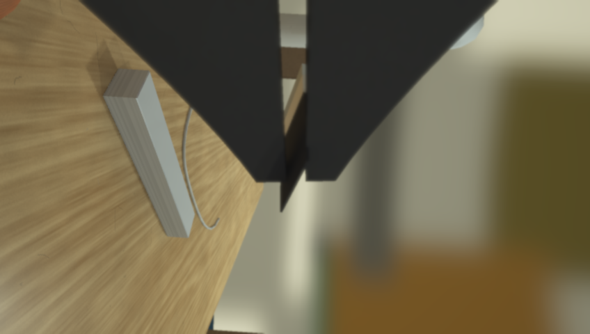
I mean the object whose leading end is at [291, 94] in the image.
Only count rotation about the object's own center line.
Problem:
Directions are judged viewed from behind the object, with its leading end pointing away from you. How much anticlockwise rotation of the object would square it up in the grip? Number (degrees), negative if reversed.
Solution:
+17

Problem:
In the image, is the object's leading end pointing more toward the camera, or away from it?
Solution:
Away

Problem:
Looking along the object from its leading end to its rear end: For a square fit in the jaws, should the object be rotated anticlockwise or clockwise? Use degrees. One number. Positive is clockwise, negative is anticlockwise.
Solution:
+17
